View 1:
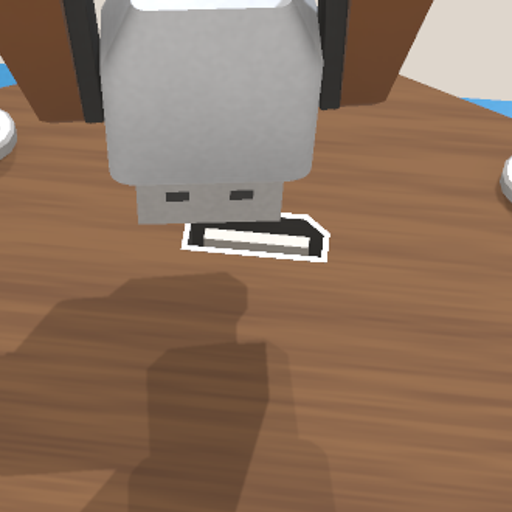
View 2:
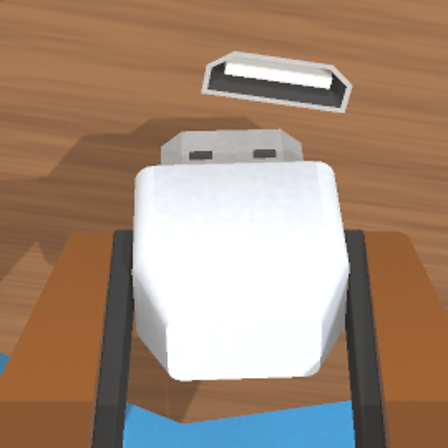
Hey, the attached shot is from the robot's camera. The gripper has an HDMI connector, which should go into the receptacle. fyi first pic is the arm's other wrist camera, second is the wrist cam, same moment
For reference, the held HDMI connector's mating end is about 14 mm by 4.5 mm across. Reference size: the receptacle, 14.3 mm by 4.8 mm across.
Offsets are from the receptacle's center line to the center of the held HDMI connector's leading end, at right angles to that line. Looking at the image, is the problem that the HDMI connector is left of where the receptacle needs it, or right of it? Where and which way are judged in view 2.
It's left of it.

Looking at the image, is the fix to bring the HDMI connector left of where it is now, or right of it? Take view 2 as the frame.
The fix is to bring it right.

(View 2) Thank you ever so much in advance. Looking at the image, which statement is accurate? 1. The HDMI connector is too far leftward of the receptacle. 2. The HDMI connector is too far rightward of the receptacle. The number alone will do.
1

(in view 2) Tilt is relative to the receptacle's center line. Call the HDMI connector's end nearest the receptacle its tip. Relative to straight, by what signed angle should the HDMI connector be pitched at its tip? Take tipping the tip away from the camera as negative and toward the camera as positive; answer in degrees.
+3°

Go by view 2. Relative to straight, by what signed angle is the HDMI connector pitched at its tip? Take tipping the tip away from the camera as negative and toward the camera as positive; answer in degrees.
-3°

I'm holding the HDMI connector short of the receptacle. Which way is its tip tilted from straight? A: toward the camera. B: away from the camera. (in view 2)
B

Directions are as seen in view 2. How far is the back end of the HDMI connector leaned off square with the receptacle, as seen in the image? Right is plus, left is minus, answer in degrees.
3°

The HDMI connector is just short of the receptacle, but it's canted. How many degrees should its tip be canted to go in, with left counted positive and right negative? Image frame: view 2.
-3°

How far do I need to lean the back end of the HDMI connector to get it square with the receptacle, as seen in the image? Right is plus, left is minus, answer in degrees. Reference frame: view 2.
-3°

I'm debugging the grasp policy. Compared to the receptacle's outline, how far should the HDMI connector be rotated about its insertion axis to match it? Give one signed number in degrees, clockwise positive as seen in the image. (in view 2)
10°

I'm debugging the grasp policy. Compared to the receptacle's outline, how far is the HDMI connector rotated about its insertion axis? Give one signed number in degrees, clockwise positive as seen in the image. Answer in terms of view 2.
-10°

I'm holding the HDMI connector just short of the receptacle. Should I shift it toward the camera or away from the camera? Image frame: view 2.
I should shift it toward the camera.

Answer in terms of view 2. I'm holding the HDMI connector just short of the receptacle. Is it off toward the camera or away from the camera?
It's off away from the camera.

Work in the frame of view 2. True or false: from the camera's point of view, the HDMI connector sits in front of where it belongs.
False
